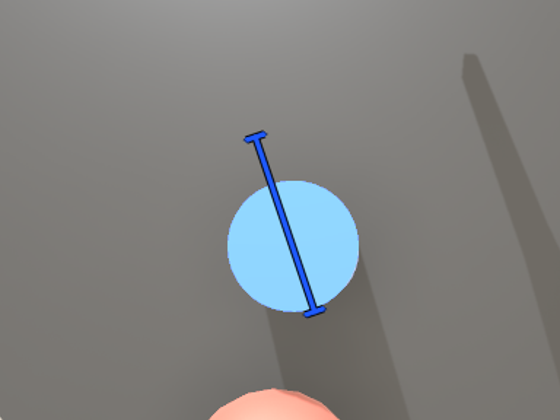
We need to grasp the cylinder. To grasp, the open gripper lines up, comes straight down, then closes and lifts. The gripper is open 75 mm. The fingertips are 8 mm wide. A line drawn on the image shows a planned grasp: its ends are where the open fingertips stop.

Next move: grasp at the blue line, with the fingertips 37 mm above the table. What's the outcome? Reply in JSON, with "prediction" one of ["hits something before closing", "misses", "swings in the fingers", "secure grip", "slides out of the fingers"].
{"prediction": "secure grip"}
